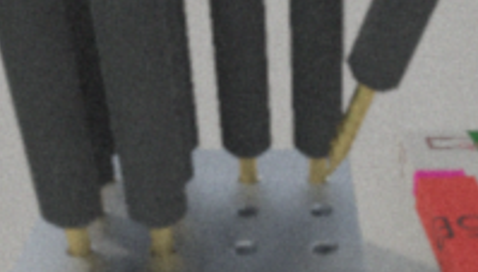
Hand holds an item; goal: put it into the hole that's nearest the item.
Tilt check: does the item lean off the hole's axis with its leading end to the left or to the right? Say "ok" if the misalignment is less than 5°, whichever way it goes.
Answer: Left
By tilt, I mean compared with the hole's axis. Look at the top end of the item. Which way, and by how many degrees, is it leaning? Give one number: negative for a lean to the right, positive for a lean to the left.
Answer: -22°
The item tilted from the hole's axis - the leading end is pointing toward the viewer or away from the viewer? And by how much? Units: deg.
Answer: 1° toward
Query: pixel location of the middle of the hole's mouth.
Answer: (320, 210)
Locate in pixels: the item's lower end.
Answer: (327, 176)
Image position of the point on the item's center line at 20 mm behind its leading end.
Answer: (365, 90)
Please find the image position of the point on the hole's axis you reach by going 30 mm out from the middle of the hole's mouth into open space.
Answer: (320, 73)
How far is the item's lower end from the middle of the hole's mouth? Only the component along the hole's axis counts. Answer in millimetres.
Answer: 9 mm
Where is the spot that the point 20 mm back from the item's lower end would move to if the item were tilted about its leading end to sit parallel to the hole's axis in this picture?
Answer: (327, 82)
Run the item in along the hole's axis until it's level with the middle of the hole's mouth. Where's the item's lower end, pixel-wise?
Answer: (327, 213)
